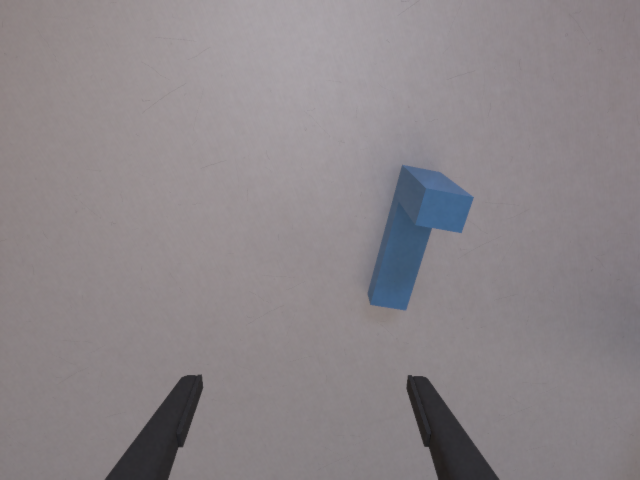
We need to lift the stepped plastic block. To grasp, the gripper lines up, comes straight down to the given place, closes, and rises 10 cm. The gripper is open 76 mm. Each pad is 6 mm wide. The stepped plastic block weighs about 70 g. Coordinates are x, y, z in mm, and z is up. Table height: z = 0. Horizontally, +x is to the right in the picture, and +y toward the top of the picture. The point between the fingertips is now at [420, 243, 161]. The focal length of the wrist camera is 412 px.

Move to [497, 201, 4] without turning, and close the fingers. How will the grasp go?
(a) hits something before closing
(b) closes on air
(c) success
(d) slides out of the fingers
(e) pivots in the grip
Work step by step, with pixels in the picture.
Open fingertips: [359, 282] and [458, 283]
Their height above the table: 4 mm
Way in: clear.
The fingers overlap it by 13 mm from their tips.
Width at the pads: 28 mm
Once gripped, the pads press on it head-on.
Weight: about 70 g
Center of mass: [413, 227], 52 mm horizontally from the middle of where it's gripped
The pads can hold that.
Answer: c

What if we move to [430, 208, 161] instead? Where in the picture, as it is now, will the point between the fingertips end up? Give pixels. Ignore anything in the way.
[332, 448]
